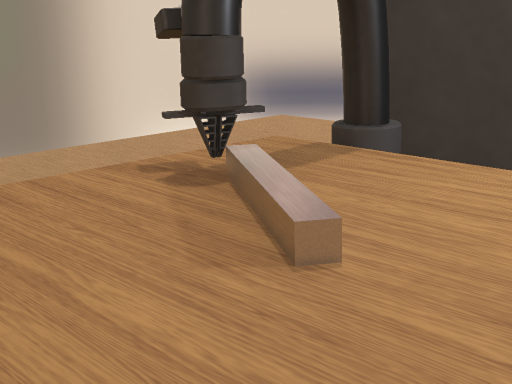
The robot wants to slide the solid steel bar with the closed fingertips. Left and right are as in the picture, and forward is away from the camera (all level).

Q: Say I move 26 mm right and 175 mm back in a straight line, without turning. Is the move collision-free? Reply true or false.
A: false
